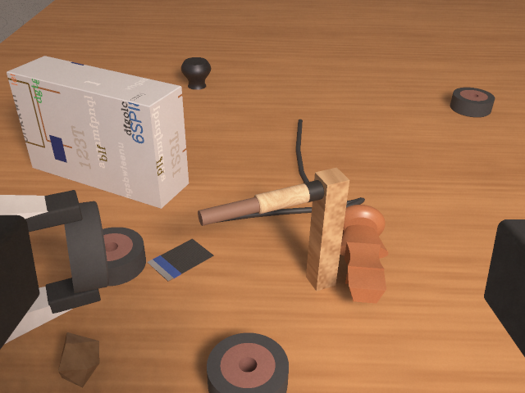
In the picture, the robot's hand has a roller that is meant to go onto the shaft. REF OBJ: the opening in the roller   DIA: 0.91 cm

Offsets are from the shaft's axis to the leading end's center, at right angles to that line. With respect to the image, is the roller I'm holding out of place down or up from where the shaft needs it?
down
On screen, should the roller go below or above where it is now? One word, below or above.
above
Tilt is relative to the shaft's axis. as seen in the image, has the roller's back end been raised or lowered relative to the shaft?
it's been raised.
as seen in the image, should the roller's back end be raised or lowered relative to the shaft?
it should be lowered.
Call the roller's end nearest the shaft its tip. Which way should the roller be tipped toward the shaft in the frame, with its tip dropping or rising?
rising
